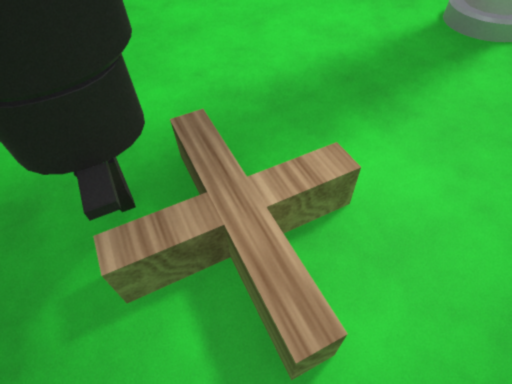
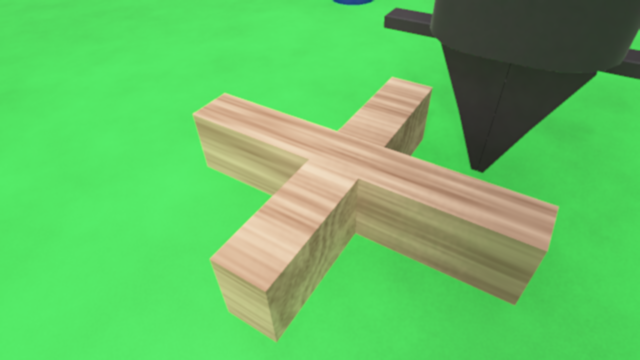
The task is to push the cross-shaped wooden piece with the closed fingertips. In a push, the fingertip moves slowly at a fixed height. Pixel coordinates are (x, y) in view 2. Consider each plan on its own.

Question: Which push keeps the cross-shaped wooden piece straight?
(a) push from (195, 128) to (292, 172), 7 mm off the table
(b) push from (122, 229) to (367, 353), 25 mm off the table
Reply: (a)

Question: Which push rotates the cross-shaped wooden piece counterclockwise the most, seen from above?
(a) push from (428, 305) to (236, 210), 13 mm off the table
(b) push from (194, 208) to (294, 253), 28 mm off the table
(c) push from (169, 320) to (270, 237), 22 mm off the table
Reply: (b)

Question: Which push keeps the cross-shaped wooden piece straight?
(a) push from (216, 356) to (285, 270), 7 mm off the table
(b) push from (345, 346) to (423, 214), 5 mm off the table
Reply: (a)

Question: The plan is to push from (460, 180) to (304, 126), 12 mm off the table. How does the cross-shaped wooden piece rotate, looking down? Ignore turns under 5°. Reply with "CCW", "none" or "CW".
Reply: CCW

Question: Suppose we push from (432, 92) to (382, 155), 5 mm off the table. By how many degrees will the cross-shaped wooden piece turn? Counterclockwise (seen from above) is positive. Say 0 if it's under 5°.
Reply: 0

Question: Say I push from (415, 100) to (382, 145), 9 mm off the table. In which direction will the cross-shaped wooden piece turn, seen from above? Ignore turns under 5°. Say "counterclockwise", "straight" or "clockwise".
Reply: straight
